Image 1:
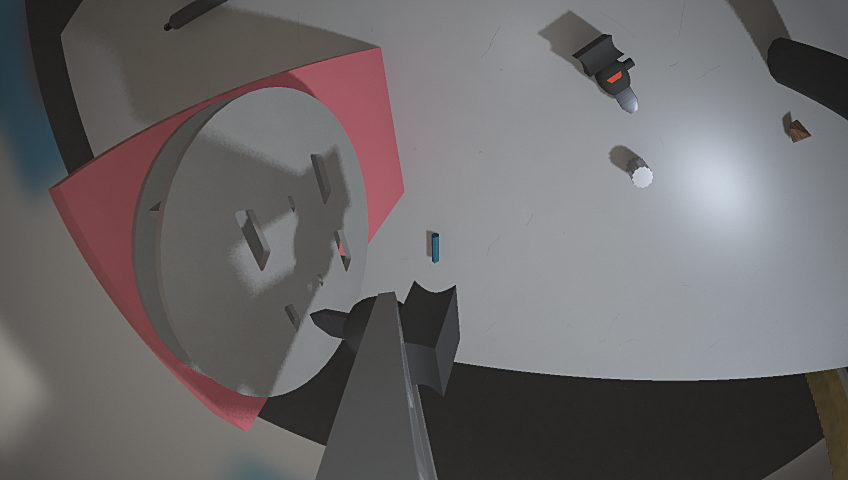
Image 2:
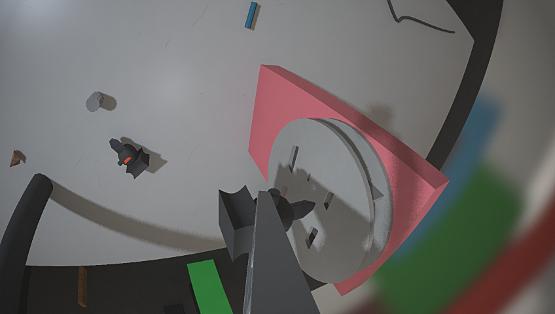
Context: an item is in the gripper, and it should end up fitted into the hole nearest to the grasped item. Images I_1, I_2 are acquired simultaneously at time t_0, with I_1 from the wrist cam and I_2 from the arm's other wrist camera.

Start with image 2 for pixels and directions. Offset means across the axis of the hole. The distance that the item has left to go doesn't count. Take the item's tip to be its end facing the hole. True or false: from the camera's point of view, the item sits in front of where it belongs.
False

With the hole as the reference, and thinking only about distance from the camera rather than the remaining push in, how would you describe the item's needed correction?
Closer to the camera

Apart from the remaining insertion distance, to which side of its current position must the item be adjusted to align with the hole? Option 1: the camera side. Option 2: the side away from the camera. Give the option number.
1
